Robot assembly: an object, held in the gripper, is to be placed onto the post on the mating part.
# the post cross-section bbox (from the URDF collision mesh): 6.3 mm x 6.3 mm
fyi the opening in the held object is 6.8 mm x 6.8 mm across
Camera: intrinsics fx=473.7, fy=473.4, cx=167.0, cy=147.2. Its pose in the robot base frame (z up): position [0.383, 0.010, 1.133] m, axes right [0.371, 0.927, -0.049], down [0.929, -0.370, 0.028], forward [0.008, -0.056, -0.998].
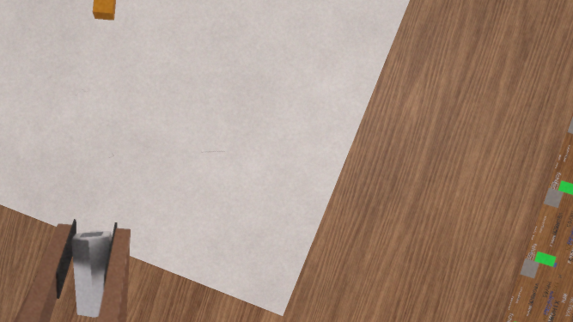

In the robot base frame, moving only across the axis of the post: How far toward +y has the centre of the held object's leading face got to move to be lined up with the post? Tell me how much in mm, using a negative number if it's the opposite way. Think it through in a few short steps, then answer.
Move to the right ≈ -2.5 mm, along [0.45, 0.87, -0.20]
Move further from the camera ≈ -1.2 mm, along [0.02, -0.23, -0.97]
y: -2.5 × 0.87 + -1.2 × -0.23 = -1.9 mm
=> -1.9

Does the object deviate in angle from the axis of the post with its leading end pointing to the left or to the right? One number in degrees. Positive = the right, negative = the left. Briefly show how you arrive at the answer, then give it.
Leading end at [91, 234]
20 mm back along its center line: [96, 298]
If it were straight, that would be at [85, 300]
The difference has a component of 10.7 px to the right
At about 3.29 px/mm, that's 10.7 / 3.29 = 3.3 mm
Its tail end leans asin(3.3 / 20) = 9° that way, so its leading end points to the left
=> -9

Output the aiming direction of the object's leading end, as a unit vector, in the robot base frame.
[-0.95, 0.31, 0.01]

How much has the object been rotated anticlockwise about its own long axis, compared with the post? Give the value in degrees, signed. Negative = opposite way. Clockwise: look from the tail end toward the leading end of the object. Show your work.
Across its leading end, its midline runs from [73, 235] to [110, 233]
Matched to the post, that would run from [73, 235] to [110, 233]
So it's rolled about 0°
=> 0

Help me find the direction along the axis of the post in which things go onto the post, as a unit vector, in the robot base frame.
[-0.89, 0.43, -0.12]

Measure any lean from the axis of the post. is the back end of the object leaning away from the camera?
yes
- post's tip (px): [103, 16]
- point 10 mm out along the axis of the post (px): [100, 46]
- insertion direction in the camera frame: [0.08, -0.99, 0.09]
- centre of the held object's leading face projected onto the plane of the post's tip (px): [111, 18]
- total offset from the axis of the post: 2.8 mm
